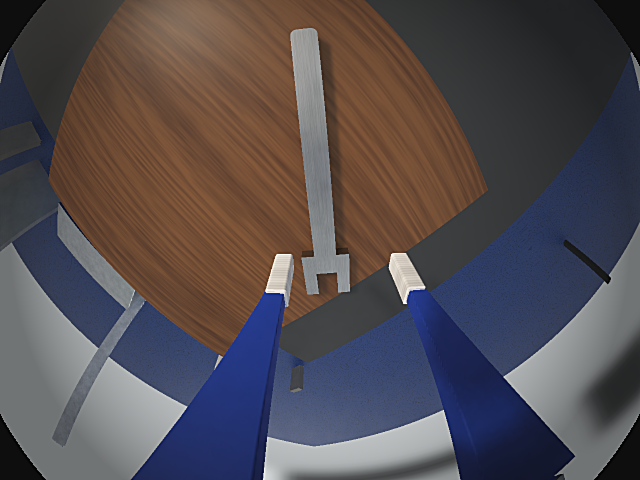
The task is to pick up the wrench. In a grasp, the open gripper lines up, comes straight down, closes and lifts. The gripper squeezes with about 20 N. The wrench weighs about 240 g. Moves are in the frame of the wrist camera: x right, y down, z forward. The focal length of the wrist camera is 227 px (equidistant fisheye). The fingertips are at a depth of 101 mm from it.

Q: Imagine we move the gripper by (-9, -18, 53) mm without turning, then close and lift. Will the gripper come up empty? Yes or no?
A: No

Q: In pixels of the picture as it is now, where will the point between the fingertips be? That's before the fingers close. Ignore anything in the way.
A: (321, 228)

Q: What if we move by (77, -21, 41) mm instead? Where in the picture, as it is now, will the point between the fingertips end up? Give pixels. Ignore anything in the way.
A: (444, 224)

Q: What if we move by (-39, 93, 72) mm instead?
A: (286, 360)

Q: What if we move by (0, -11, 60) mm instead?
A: (334, 238)

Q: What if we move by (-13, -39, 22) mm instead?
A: (315, 187)
